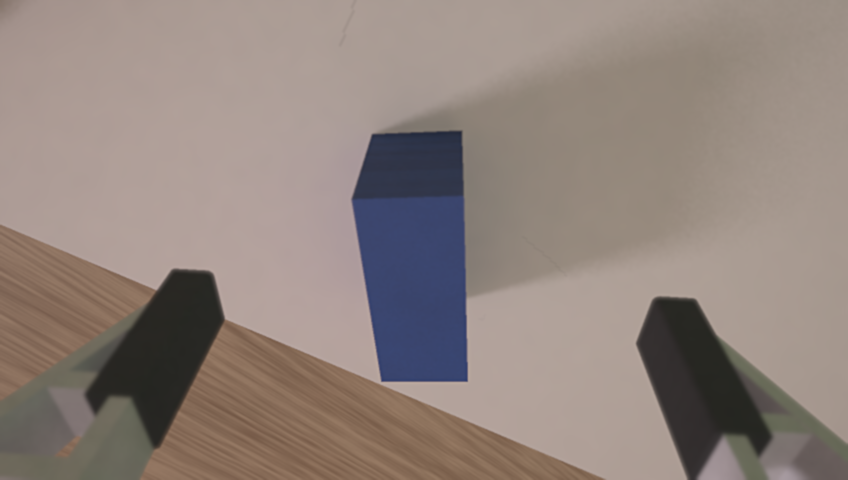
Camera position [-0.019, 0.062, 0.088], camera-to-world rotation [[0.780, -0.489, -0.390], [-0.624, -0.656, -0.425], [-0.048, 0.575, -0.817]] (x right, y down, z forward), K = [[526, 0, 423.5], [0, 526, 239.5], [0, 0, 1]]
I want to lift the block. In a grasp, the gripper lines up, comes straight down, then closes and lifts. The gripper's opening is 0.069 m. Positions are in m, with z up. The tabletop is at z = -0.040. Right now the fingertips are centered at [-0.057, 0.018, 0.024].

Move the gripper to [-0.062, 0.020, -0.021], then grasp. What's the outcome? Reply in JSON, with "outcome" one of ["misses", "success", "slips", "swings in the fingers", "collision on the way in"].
{"outcome": "success"}

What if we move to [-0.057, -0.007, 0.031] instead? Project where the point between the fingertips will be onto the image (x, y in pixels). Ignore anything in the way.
[518, 419]

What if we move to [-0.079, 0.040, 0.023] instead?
[244, 276]

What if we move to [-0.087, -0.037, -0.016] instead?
[472, 371]

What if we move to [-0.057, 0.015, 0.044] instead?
[435, 418]

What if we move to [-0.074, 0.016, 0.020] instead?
[365, 341]

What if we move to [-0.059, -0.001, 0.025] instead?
[484, 375]
